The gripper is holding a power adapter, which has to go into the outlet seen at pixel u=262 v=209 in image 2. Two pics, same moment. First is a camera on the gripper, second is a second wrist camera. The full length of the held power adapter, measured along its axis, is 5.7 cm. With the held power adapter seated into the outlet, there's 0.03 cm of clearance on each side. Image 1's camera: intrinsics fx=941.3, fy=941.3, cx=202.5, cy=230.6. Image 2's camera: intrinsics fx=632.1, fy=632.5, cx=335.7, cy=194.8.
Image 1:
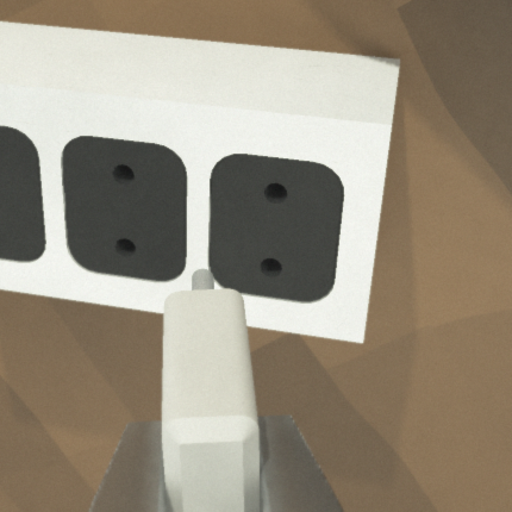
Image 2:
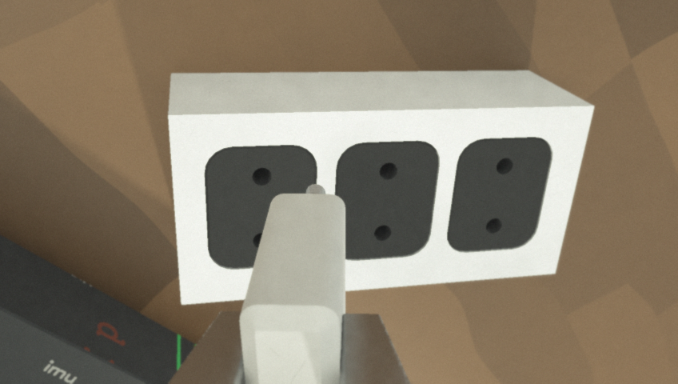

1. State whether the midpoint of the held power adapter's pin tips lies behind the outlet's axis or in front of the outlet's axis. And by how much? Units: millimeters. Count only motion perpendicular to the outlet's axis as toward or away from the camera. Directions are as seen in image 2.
In front, 4.1 mm
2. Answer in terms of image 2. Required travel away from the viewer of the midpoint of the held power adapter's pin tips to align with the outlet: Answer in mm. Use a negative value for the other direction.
4.1
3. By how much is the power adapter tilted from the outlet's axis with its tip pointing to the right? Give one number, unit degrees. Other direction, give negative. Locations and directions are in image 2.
14
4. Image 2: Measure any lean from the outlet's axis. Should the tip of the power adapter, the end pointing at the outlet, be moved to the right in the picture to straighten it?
No
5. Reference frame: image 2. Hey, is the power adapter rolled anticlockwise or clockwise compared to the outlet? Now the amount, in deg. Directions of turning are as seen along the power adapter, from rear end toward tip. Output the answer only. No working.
Anticlockwise, 3°
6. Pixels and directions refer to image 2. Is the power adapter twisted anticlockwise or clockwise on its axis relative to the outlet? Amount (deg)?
Anticlockwise, 3°
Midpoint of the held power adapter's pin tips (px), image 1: [204, 316]
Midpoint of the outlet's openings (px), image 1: [273, 231]
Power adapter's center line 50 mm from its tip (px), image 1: [212, 497]
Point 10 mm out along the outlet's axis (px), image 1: [265, 255]
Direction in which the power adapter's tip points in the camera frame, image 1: [-0.03, -0.49, 0.87]
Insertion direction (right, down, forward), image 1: [0.22, -0.50, 0.84]
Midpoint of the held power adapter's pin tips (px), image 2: [316, 228]
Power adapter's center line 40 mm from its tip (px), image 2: [301, 347]
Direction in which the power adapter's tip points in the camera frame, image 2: [0.04, -0.46, 0.89]
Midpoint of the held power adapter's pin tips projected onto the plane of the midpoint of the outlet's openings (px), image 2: [299, 183]
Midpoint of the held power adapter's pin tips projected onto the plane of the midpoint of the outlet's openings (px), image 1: [228, 252]
